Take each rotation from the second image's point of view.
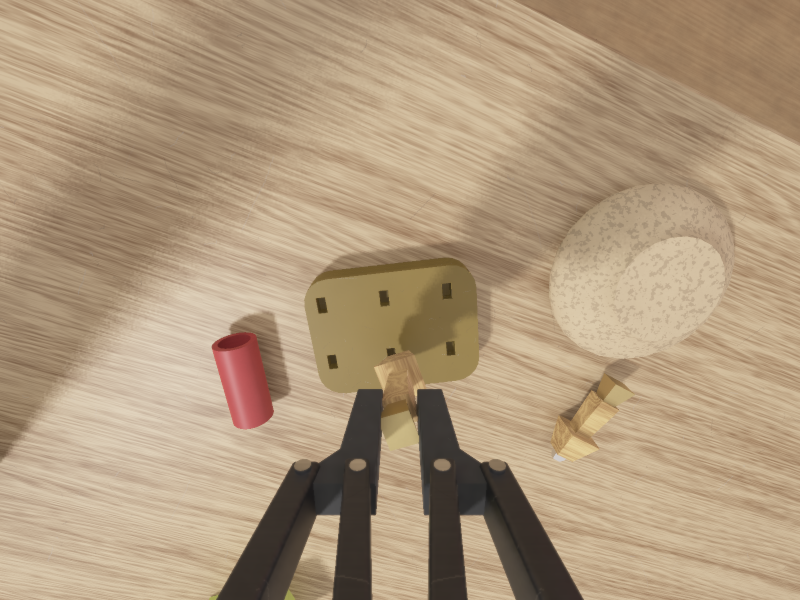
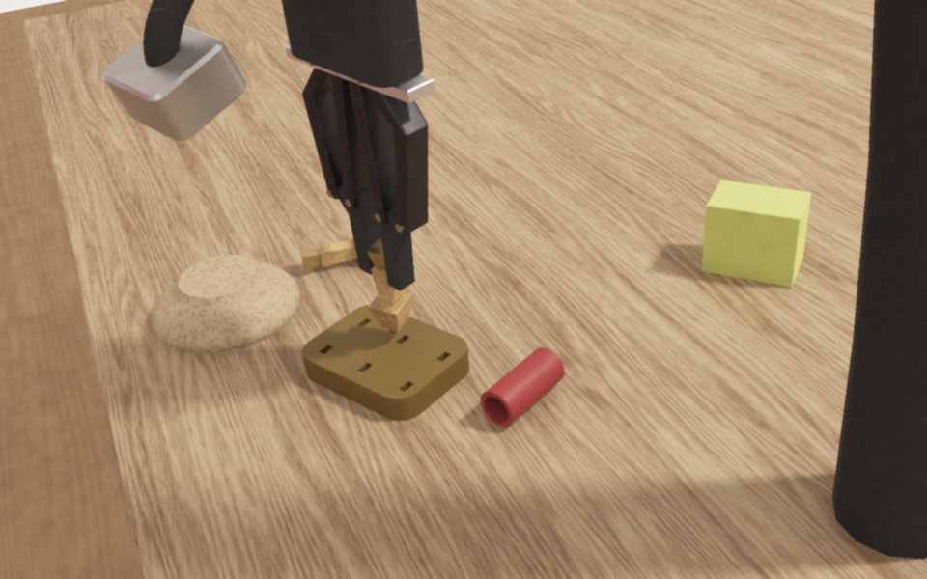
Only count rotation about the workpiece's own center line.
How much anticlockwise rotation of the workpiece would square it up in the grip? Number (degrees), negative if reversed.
-19
